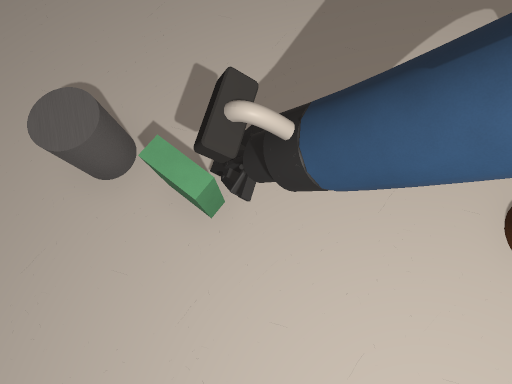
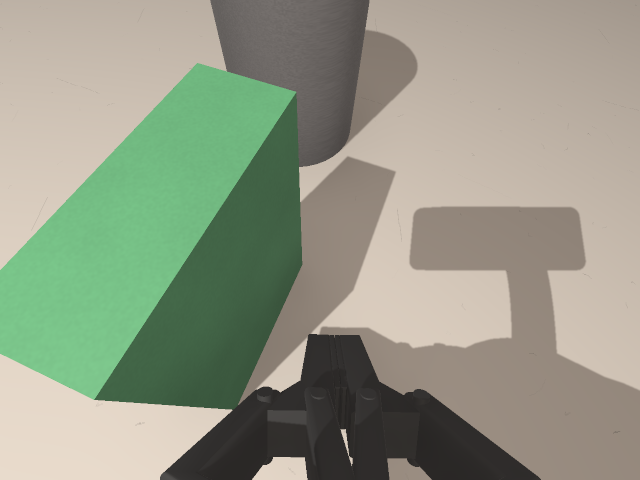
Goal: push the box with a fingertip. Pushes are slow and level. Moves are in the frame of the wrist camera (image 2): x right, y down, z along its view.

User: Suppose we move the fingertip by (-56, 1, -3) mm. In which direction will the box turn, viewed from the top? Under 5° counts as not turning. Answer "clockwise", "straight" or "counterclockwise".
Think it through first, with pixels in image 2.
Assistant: The push goes from (333, 351) to (194, 356).
In image 2, it goes mostly left.
The center of mass is at (221, 278). Projected to the push's height, it's at (243, 314).
The push's line passes below the center of mass.
Pushing left, below the center of mass, turns it clockwise.
Answer: clockwise

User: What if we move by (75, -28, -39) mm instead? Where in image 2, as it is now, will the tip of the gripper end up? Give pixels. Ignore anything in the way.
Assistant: (597, 302)

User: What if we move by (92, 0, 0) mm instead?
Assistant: (556, 351)

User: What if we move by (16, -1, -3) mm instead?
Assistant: (373, 351)

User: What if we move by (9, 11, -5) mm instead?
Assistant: (356, 383)

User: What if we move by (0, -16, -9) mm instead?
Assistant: (334, 318)
